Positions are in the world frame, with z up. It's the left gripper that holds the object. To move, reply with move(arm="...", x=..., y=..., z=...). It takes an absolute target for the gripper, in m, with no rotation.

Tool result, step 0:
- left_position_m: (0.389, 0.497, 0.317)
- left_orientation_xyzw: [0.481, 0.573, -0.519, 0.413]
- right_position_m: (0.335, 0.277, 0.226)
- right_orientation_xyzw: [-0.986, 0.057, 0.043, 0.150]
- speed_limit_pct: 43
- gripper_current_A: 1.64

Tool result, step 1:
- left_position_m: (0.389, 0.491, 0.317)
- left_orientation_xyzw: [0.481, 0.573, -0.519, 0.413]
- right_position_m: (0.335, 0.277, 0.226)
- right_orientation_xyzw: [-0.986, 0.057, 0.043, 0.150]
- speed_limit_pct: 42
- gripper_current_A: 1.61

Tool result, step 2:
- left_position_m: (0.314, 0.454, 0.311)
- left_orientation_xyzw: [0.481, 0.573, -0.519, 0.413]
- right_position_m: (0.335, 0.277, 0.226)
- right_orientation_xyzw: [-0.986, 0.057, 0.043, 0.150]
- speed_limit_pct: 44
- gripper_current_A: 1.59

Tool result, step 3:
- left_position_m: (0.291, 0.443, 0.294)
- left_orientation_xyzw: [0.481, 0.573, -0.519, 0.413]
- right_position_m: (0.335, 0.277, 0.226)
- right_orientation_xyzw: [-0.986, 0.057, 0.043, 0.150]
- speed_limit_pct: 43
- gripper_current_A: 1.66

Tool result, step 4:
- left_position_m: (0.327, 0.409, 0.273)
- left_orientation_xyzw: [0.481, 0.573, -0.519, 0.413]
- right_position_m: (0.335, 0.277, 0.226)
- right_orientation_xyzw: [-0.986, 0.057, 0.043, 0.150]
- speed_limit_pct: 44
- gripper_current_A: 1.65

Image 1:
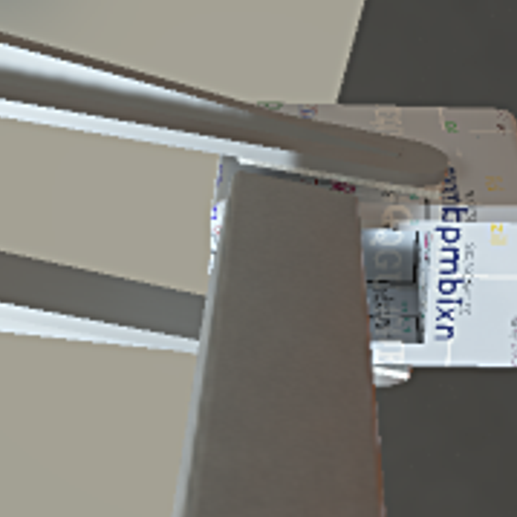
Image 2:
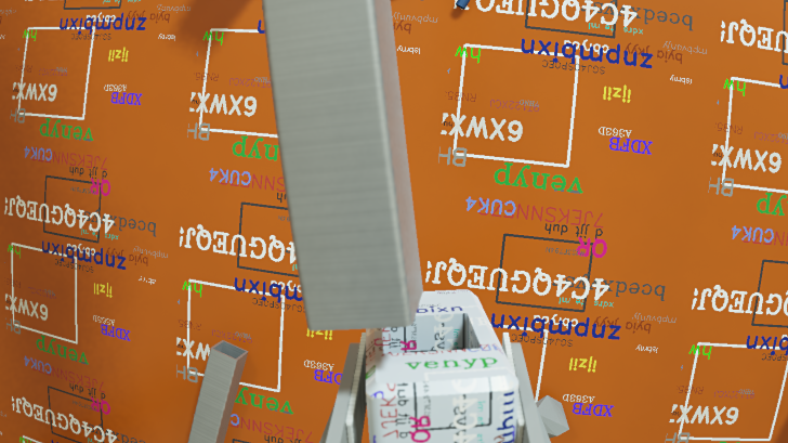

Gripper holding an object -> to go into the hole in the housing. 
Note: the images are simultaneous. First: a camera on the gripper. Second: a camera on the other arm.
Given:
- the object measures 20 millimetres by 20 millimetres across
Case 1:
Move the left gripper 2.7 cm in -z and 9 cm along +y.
move(arm="left", x=0.327, y=0.499, z=0.246)
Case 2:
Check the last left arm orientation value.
[0.481, 0.573, -0.519, 0.413]
